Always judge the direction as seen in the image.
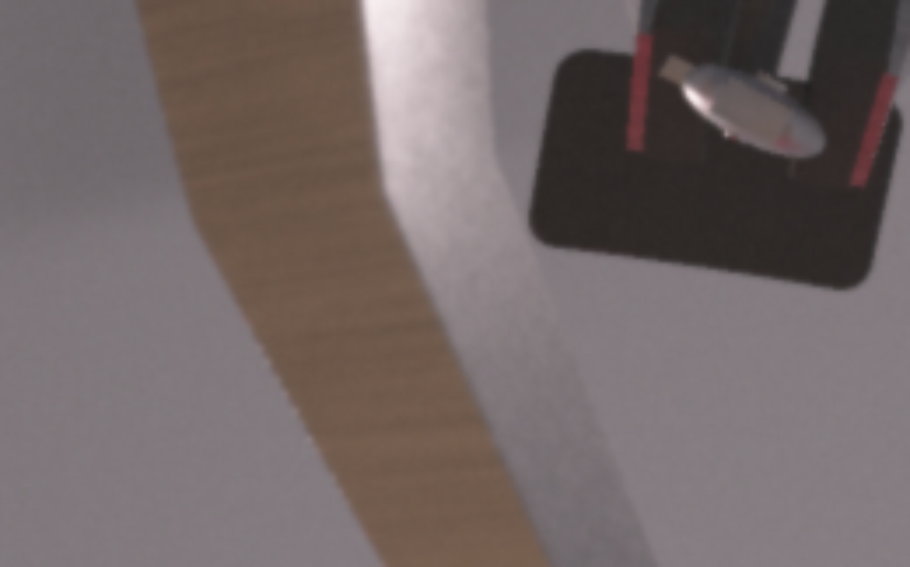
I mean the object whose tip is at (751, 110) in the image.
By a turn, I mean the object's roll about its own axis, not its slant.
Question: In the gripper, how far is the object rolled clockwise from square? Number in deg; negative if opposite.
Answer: 20
